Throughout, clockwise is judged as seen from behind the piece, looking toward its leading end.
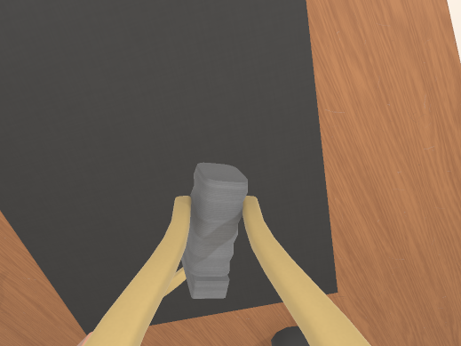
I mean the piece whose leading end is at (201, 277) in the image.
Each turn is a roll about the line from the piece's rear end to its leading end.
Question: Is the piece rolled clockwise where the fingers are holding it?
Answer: No
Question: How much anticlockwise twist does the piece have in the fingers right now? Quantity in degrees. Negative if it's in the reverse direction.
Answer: 13
